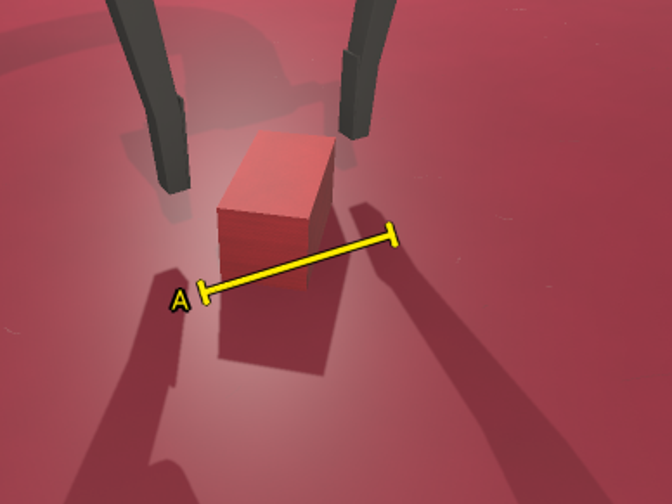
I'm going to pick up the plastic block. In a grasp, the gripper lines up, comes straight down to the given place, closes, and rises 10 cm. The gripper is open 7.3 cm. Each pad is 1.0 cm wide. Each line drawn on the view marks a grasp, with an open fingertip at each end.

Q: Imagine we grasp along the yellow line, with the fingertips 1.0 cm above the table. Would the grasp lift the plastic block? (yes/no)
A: no
